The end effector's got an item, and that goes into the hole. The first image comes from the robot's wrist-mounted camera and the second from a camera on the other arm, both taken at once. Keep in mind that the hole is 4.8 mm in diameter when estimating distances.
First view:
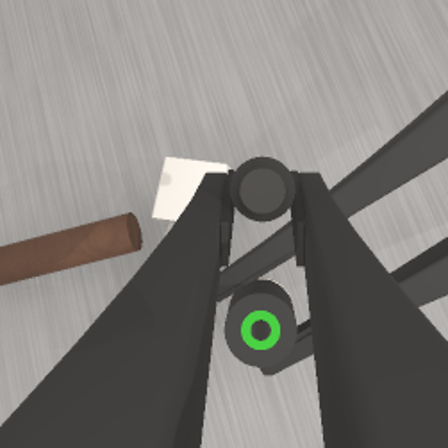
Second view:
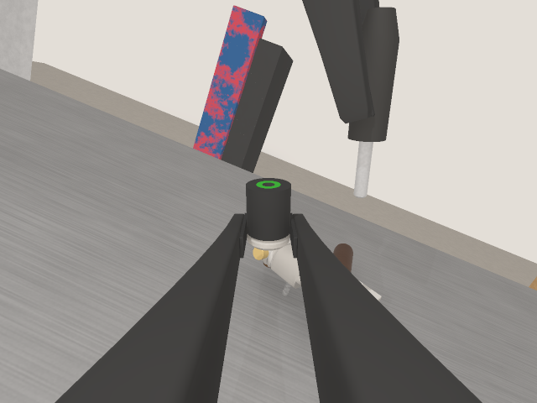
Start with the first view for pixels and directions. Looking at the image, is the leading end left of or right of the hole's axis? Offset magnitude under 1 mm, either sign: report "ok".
ok

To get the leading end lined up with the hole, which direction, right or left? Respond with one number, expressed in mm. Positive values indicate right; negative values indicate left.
-0.4

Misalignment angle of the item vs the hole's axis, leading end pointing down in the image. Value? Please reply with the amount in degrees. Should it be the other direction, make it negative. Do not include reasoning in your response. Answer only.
0

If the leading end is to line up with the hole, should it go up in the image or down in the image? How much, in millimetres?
34.0 mm down

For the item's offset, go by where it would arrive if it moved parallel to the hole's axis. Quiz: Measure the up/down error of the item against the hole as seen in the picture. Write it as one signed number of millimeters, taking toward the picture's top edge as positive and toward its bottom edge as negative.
+34.0 mm
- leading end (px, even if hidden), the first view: (262, 181)
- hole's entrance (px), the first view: (260, 330)
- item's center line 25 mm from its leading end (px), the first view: (262, 185)
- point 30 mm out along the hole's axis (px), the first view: (260, 370)
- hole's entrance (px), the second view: (268, 184)
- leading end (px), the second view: (360, 196)
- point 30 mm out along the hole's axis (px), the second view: (268, 99)
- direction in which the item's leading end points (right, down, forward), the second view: [0.00, 0.93, 0.36]
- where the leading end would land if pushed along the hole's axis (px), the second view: (359, 203)
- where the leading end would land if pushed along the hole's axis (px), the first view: (262, 181)
